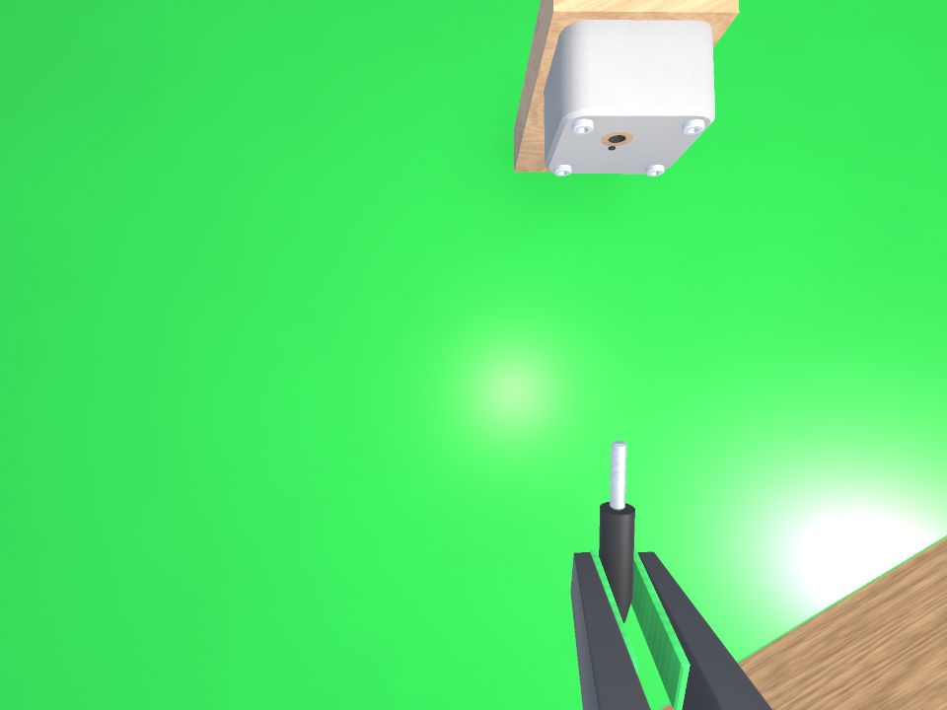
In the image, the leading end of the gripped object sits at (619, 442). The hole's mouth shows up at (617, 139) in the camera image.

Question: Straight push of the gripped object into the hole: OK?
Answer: No. Tilt the gripped object's back end 3 degrees right and 11 degrees towards the camera, pivoting on its leading end. Shift the gripped object 1.3 mm right and 0.8 mm towards the camera. Then guide it straight in.

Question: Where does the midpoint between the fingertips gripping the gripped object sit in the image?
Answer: (610, 568)

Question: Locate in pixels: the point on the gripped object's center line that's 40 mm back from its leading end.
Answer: (615, 585)

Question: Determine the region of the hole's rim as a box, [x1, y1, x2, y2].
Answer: [608, 135, 626, 142]

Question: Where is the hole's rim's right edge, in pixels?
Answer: (626, 137)

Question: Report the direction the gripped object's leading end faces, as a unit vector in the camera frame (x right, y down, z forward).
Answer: [-0.01, -0.99, -0.13]

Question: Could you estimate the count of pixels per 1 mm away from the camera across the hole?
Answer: 1.6

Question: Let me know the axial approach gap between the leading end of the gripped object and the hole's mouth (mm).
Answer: 80.8 mm

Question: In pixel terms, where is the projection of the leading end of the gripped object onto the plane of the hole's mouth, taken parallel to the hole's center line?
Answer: (612, 140)

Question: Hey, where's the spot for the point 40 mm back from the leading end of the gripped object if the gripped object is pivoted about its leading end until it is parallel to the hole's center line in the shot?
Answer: (622, 599)
